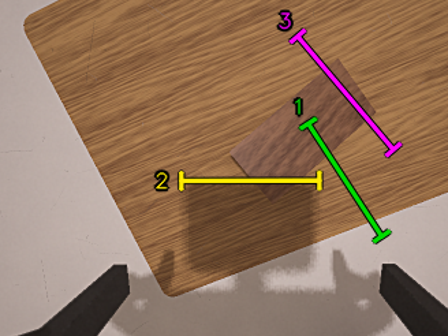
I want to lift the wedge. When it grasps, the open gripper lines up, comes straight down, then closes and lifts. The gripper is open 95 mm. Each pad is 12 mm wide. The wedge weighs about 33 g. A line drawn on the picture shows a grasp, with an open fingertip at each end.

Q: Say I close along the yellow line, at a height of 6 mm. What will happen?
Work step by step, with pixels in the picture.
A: Open fingertips: (181, 180) and (319, 180)
Way in: clear.
The fingers overlap it by 18 mm from their tips.
They only catch its edge, so the first finger pushes it aside.
Answer: A finger catches its edge, and pushes it aside.
